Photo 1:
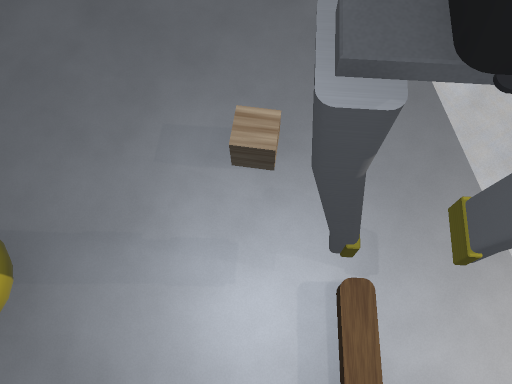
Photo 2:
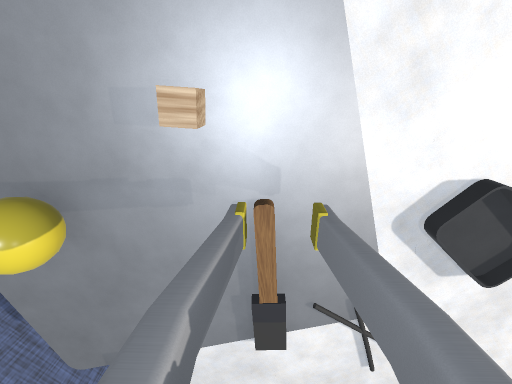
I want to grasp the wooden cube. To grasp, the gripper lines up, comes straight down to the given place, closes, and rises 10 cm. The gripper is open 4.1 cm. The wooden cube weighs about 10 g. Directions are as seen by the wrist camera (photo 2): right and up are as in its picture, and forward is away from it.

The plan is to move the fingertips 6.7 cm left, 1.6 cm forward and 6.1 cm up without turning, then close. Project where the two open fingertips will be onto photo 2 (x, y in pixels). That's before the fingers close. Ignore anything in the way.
[152, 130] and [210, 130]

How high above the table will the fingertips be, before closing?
2.2 cm

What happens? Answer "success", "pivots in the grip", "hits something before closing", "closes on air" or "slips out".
success

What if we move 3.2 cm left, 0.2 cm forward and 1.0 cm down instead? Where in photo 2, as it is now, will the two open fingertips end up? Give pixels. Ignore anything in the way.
[197, 235] and [261, 235]
